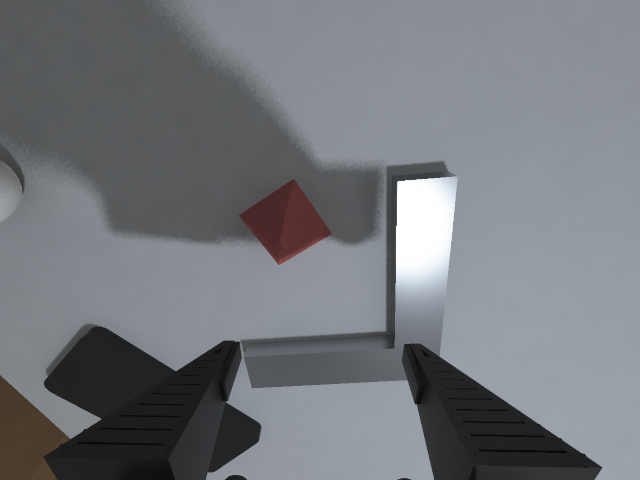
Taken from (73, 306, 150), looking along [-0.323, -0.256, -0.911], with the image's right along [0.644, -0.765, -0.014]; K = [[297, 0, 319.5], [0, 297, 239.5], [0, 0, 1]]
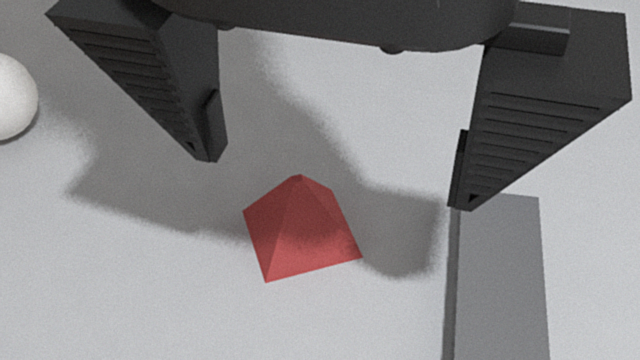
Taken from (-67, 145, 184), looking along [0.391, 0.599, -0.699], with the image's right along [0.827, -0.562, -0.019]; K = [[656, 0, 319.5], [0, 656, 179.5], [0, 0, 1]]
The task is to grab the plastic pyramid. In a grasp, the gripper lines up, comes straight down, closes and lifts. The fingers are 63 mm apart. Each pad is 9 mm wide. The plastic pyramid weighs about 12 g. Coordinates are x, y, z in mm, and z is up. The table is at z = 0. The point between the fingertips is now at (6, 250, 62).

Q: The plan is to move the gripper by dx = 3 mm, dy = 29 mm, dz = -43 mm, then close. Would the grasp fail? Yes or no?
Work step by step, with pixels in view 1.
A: Open fingertips: (217, 251) and (344, 252)
Their height above the table: 19 mm
Way in: clear.
The fingers overlap it by 9 mm from their tips.
They meet a corner or a slope.
That's too steep for friction to hold.
Answer: Yes

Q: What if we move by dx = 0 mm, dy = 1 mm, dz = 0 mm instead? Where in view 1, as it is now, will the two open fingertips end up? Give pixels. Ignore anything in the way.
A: (238, 347) and (400, 350)

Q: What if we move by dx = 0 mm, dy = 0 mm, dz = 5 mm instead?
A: (237, 360) and (406, 362)

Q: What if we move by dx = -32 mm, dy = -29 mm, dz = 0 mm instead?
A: (255, 422) and (395, 424)

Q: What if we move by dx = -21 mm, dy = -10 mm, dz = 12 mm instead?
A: (225, 416) and (388, 419)

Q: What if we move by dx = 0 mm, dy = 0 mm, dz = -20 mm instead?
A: (252, 317) and (392, 319)

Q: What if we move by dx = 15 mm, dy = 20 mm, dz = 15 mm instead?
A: (203, 326) and (405, 329)

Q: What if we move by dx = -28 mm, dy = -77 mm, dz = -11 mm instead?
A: (338, 437) and (459, 439)

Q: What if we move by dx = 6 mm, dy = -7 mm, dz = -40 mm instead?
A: (278, 291) and (401, 293)
